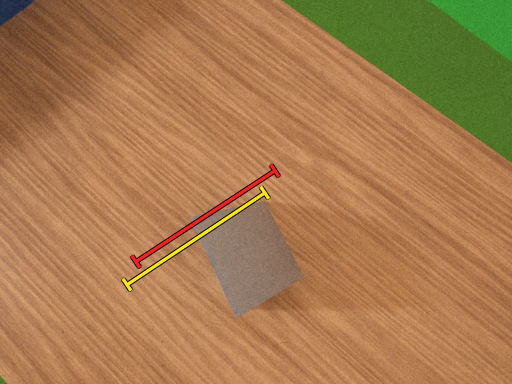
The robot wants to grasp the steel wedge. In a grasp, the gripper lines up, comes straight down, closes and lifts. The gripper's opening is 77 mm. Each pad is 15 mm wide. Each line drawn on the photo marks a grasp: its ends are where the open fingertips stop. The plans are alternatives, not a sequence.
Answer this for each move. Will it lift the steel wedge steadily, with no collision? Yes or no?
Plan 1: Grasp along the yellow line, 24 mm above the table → No
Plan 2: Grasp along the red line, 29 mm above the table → No
